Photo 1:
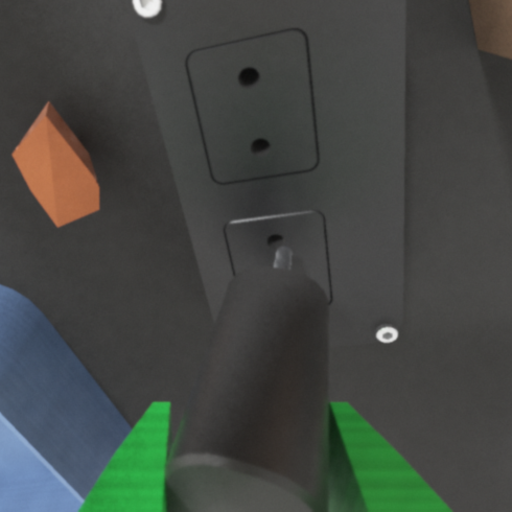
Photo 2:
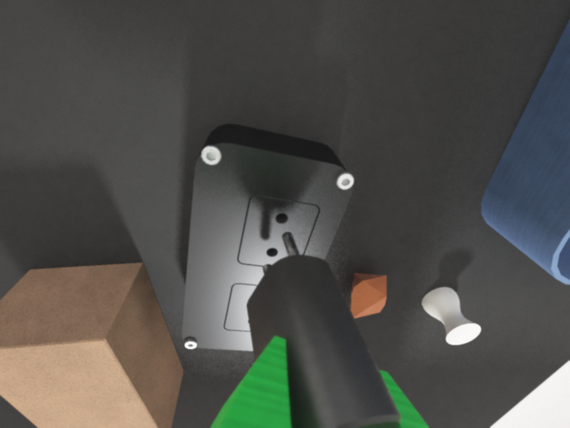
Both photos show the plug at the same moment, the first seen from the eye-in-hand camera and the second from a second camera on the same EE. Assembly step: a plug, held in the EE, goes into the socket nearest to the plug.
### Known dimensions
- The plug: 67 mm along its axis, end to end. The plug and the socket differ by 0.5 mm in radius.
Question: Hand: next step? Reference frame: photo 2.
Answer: Tilt the plug's rear end 7.9° to the left and 6.2° toward the viewer, pivoting on its tip. Roll it 12.8° anticlockwise, as seen from its rear end. Move the plug 1 mm to the right and 2 mm toward the viewer. Then slide it straight in.
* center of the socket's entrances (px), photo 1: [279, 266]
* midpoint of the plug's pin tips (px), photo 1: [281, 277]
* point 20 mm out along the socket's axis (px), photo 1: [284, 311]
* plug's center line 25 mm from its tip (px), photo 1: [271, 339]
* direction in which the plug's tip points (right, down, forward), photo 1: [0.28, -0.44, 0.86]
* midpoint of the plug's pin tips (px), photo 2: [276, 251]
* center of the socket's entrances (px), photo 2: [276, 236]
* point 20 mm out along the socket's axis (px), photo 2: [280, 267]
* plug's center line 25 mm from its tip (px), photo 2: [291, 301]
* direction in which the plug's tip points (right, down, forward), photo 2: [-0.23, -0.60, 0.76]
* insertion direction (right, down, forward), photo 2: [-0.09, -0.54, 0.84]
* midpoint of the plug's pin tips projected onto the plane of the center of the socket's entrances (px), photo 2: [275, 239]
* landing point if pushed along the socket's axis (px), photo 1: [279, 261]
